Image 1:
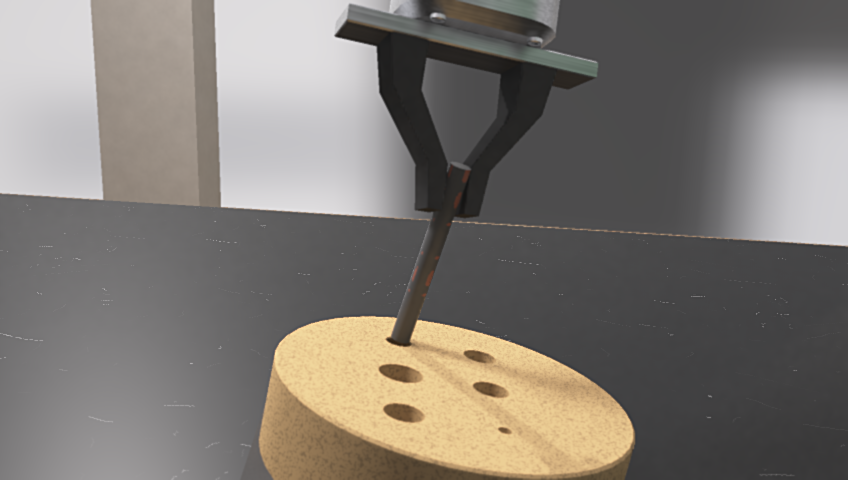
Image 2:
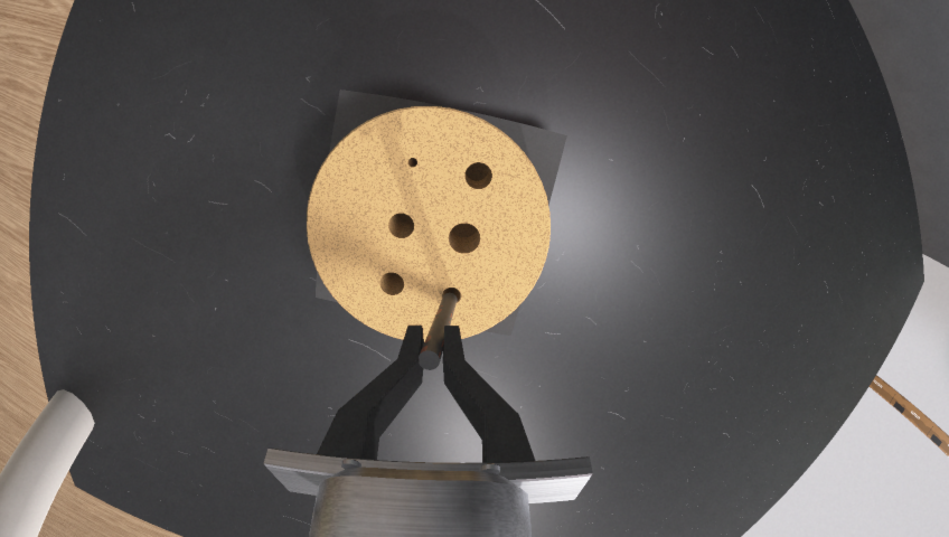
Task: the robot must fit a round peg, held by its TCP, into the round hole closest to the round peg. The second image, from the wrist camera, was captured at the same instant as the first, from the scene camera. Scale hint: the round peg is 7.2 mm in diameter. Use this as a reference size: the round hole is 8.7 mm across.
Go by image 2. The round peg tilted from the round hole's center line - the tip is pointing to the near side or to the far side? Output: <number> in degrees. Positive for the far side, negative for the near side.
8
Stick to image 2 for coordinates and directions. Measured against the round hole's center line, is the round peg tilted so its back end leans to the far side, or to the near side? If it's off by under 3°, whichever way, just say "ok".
near side
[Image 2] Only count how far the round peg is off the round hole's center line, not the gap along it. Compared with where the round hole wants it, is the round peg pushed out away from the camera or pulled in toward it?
Pushed out
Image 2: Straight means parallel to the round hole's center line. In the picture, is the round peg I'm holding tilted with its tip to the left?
No
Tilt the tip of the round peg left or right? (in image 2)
Left
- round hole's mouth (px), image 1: (398, 341)
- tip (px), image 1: (400, 338)
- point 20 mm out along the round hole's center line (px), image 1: (410, 288)
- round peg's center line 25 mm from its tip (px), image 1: (422, 276)
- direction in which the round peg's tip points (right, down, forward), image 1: [-0.31, 0.90, 0.31]
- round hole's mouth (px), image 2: (451, 295)
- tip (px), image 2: (449, 299)
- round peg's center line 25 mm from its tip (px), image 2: (443, 317)
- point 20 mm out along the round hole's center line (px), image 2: (450, 314)
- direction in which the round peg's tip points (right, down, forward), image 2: [0.05, -0.23, 0.97]
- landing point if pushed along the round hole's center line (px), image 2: (449, 299)
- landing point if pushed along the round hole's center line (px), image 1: (400, 339)
